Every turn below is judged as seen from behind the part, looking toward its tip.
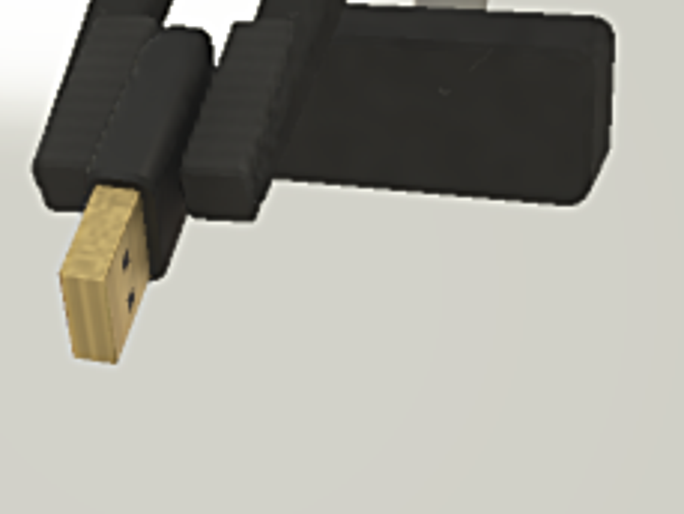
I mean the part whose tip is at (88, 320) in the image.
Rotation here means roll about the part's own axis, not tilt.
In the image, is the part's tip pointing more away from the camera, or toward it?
Toward
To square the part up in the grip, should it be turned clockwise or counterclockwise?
Clockwise
